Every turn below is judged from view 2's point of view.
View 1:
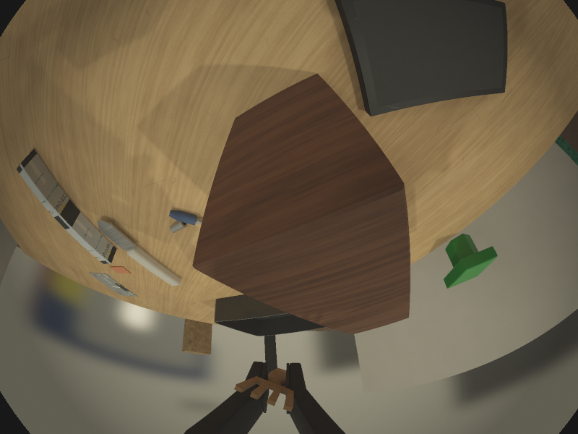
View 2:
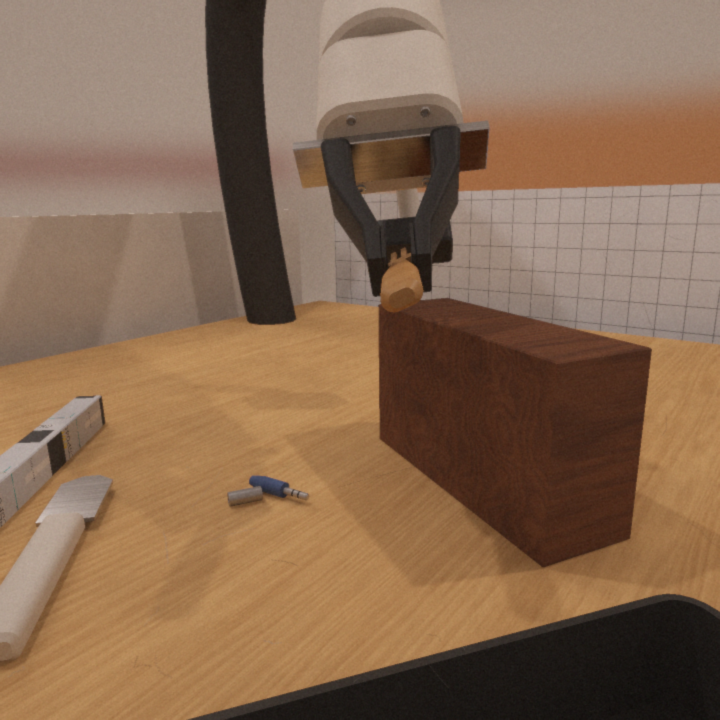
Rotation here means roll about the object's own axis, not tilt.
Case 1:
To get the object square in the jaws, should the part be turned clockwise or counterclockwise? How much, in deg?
clockwise, 20 degrees

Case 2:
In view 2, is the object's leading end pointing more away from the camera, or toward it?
toward

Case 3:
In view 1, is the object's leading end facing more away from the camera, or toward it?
away

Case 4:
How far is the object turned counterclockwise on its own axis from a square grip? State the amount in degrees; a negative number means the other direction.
20
